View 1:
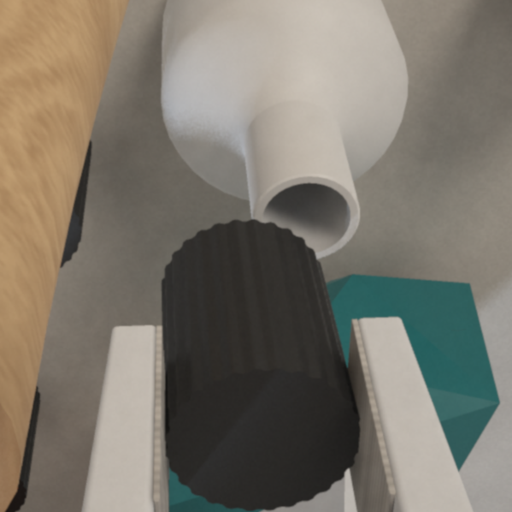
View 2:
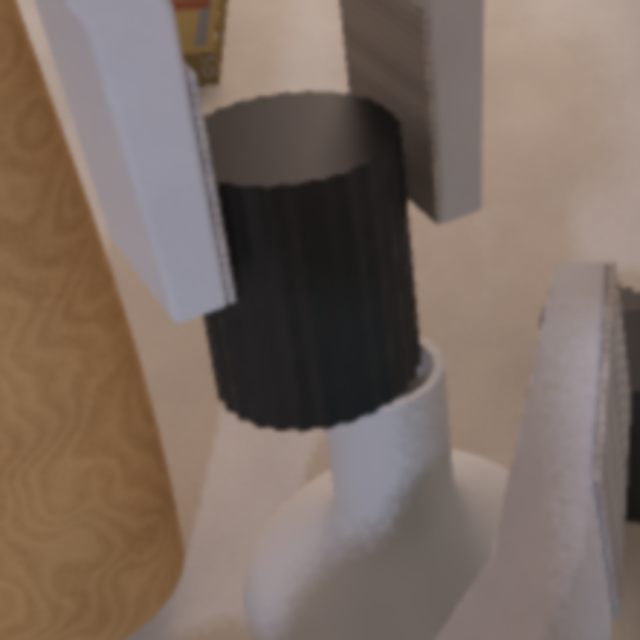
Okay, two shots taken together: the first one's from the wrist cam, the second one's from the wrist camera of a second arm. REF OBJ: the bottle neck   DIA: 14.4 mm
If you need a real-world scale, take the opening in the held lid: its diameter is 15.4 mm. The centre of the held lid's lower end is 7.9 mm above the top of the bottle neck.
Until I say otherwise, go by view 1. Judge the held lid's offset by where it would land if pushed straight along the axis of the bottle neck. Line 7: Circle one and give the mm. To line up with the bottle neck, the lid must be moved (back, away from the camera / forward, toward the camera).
Forward, toward the camera, 4 mm

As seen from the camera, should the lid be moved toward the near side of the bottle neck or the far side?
near

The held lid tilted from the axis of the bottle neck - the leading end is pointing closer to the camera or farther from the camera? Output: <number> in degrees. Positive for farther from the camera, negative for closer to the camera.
3

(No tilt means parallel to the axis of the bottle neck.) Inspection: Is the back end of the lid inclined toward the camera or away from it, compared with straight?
The back end is inclined 3° toward the camera.

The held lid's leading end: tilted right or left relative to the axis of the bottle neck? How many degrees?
Left, 2 deg

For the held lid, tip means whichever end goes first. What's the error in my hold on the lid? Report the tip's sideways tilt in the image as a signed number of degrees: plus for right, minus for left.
-2°

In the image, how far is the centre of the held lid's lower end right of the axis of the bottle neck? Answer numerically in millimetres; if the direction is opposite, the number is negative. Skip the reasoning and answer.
-9
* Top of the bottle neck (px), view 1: [306, 219]
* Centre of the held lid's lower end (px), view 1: [242, 287]
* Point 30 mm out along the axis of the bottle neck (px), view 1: [335, 382]
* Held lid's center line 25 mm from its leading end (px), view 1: [261, 425]
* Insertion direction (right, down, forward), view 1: [-0.01, -0.59, 0.80]
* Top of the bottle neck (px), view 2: [382, 368]
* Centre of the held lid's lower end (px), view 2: [320, 367]
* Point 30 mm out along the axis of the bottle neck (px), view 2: [358, 146]
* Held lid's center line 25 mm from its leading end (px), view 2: [292, 159]
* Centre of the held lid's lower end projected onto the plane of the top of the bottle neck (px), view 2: [328, 423]
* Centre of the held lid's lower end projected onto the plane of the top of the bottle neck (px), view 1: [239, 249]

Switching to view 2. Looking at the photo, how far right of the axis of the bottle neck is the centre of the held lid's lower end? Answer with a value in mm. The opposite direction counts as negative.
-6

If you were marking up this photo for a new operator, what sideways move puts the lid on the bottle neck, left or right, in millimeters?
Right, 6 mm
